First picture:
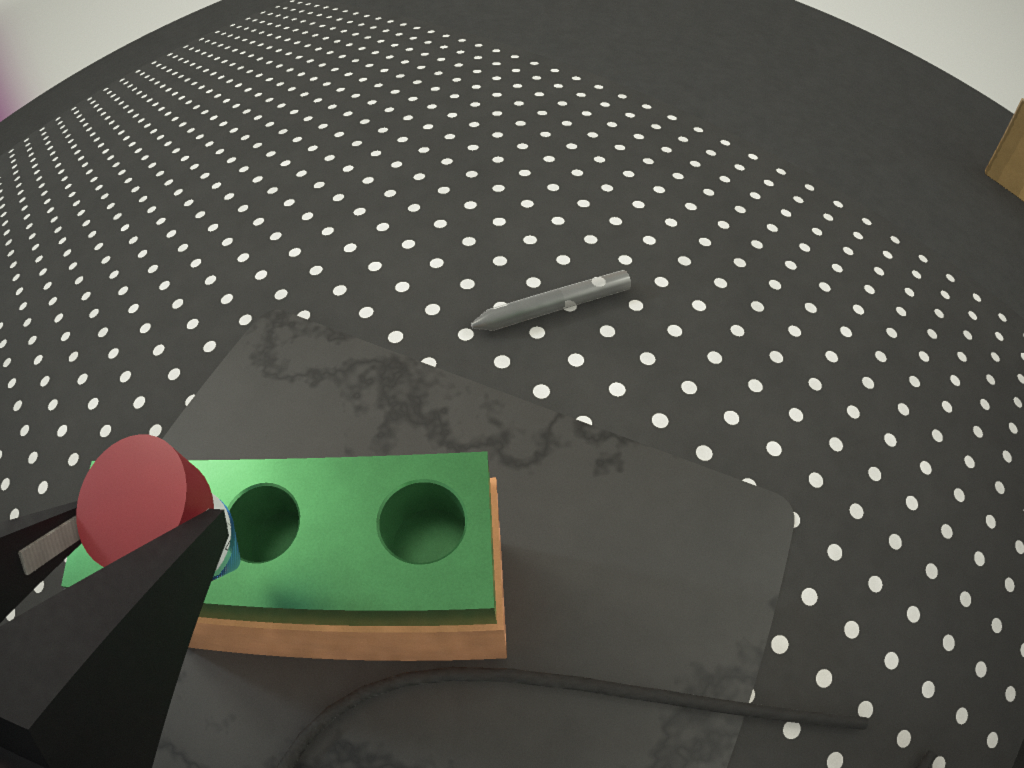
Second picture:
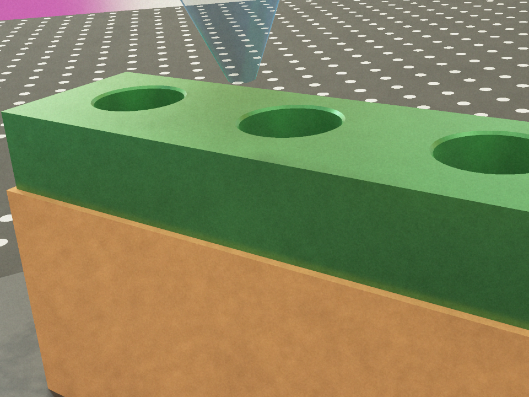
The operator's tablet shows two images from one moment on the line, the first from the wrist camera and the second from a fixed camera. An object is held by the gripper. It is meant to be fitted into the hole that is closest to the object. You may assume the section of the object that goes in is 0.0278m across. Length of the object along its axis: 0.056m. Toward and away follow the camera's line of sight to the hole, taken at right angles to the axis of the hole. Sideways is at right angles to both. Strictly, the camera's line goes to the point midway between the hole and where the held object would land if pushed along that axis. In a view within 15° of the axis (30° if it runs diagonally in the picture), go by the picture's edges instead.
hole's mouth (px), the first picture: (260, 522)
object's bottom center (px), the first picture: (230, 560)
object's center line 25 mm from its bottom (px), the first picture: (191, 538)
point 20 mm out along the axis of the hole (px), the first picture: (236, 498)
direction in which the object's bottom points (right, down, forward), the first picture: [0.00, 0.49, 0.87]
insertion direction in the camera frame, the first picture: [0.00, 0.56, 0.83]
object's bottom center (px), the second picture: (242, 79)
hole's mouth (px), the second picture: (290, 120)
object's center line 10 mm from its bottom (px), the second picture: (237, 39)
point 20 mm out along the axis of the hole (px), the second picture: (287, 48)
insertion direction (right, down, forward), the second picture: [0.06, 0.92, 0.40]
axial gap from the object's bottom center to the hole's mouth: 16.2 mm
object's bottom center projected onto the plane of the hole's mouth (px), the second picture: (246, 140)
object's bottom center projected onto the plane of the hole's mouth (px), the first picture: (251, 575)
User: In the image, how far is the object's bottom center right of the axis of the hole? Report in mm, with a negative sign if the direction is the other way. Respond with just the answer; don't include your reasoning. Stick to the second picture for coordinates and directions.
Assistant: -12.0
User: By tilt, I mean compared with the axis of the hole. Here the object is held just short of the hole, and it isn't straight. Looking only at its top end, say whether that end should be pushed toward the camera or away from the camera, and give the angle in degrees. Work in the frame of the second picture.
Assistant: Away from the camera, 4°
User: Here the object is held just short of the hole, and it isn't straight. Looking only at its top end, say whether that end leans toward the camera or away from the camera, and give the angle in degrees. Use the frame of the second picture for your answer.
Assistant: Toward the camera, 4°
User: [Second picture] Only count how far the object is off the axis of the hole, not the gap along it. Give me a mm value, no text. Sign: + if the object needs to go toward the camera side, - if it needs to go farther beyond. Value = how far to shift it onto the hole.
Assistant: -15.6
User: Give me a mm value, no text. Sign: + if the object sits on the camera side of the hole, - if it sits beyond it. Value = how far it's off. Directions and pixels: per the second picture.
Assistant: 15.6
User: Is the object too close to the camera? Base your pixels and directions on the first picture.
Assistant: Yes.
